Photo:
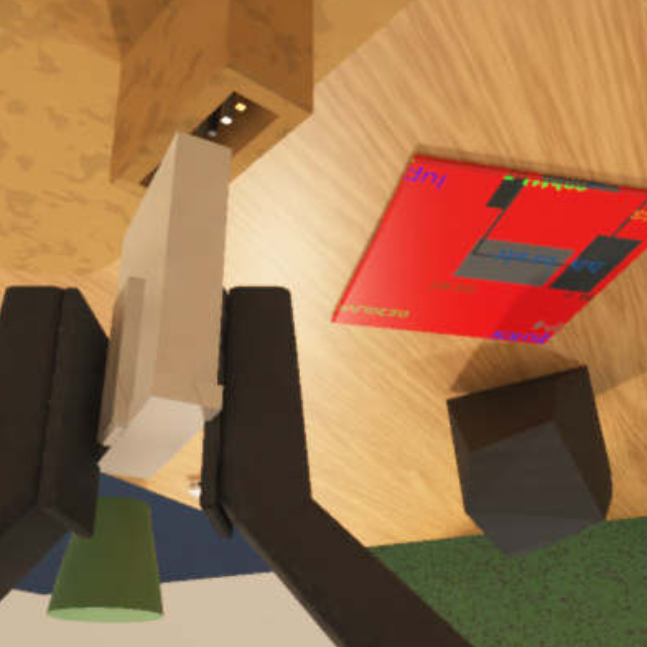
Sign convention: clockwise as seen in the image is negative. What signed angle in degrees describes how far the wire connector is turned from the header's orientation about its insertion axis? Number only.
12.7
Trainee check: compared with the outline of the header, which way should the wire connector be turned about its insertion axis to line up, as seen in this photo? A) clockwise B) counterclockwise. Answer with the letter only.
A
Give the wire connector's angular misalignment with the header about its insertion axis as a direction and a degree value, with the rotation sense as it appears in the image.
anticlockwise 12.7 deg
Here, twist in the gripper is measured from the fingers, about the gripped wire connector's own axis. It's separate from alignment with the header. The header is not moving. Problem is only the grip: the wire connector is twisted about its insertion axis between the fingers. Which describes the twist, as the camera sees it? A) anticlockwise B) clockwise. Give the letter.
B
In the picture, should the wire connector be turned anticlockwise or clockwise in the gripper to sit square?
anticlockwise
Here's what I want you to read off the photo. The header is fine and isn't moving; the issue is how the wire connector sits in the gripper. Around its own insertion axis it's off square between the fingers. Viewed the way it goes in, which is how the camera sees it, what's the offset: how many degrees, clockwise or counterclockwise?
27.8 degrees clockwise
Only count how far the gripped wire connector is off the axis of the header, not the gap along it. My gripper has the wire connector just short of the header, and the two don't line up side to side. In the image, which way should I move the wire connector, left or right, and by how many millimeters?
Right, 2.8 mm
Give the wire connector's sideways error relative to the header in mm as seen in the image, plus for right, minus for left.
-2.8 mm
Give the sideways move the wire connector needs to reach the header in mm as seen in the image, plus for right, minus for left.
+2.8 mm
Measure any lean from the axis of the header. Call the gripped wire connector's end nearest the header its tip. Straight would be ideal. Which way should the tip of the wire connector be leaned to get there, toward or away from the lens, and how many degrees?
Toward the lens, 1.6°
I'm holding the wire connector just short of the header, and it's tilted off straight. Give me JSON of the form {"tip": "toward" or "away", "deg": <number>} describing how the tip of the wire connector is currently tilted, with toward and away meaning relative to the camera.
{"tip": "away", "deg": 1.6}
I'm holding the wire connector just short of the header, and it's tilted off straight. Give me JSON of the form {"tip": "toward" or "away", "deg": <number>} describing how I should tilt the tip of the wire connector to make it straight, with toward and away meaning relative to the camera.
{"tip": "toward", "deg": 1.6}
